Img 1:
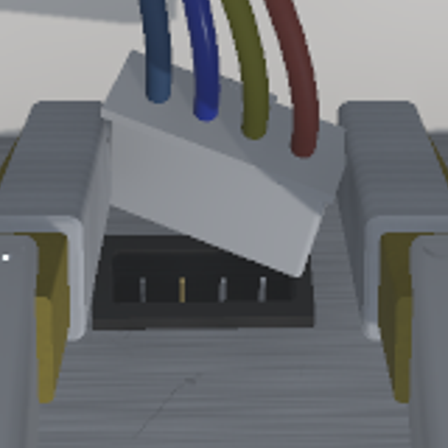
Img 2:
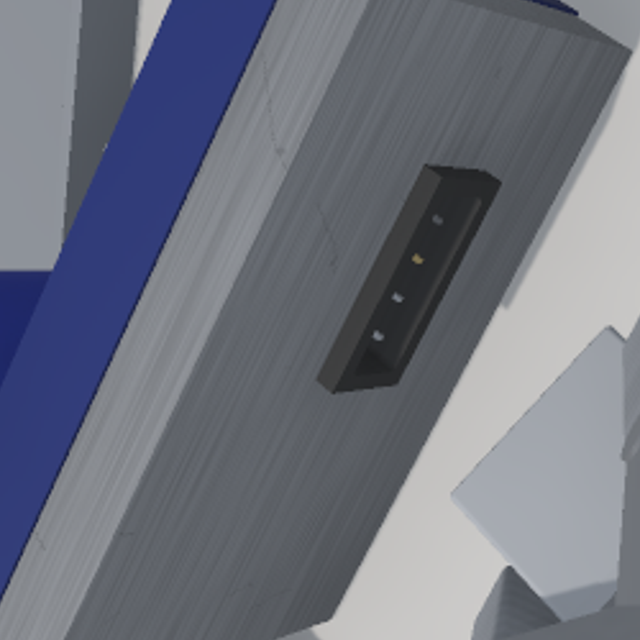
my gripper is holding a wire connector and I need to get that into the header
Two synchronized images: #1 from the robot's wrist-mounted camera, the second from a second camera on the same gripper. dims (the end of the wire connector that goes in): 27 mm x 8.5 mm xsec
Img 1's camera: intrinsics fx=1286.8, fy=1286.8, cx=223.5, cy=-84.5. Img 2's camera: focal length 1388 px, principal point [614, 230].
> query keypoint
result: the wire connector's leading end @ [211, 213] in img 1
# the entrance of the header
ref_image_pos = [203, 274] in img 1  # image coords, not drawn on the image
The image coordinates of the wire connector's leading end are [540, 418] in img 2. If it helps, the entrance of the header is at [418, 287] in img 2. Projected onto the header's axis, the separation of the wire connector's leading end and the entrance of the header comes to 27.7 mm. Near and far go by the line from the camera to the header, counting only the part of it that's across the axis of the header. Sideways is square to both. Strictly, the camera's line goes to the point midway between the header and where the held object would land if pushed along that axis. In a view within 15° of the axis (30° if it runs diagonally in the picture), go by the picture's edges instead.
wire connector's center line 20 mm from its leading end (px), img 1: [227, 132]
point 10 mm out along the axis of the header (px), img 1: [204, 237]
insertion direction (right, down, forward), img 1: [-0.03, 0.73, 0.69]
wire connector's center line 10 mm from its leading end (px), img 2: [596, 474]
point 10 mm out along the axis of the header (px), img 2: [472, 329]
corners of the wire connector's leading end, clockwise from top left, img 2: [607, 322], [630, 344], [476, 511], [446, 496]
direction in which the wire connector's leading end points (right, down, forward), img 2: [-0.66, -0.57, 0.48]
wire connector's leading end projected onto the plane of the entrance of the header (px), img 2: [380, 290]
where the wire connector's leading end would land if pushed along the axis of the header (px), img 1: [207, 322]

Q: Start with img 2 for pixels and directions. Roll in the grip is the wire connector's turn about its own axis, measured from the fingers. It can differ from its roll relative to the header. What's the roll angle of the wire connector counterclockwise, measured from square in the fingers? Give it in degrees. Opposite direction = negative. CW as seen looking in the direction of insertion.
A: -20

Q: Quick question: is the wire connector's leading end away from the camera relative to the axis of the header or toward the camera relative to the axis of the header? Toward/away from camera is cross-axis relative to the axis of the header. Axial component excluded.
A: toward

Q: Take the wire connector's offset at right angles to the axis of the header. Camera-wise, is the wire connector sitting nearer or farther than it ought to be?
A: nearer

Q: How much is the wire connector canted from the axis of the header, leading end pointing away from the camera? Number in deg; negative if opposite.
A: 4

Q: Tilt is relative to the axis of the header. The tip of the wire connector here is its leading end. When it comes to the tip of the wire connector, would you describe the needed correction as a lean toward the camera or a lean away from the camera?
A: Toward

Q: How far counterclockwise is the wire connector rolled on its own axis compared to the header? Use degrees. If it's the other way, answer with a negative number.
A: -22

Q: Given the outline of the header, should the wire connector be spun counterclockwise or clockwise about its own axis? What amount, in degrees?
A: counterclockwise, 22°

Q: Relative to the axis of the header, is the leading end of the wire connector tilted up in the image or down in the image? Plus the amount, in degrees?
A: up, 6°

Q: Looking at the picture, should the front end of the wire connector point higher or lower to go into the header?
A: lower

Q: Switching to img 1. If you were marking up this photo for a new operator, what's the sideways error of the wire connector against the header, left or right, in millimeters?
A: Right, 1 mm
